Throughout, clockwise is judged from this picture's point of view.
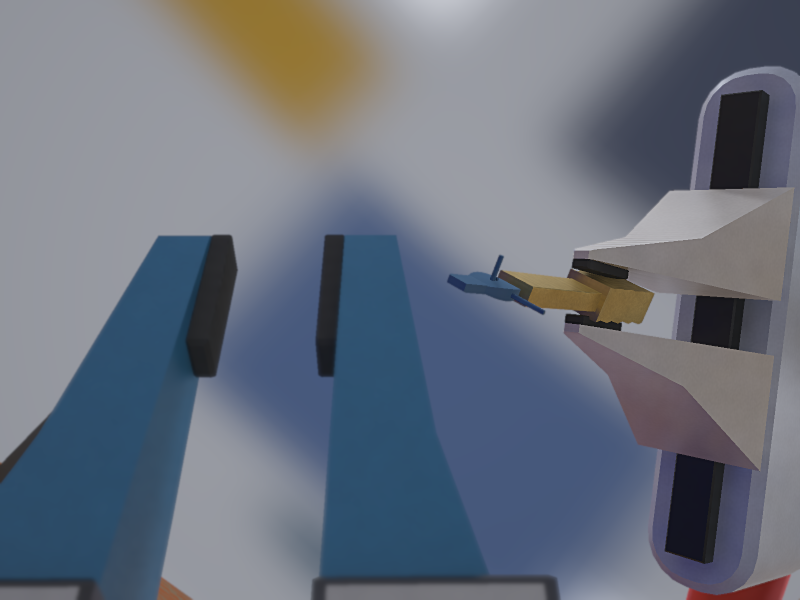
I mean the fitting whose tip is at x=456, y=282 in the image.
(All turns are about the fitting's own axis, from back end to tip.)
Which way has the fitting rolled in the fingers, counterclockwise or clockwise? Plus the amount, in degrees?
Clockwise, 20 degrees
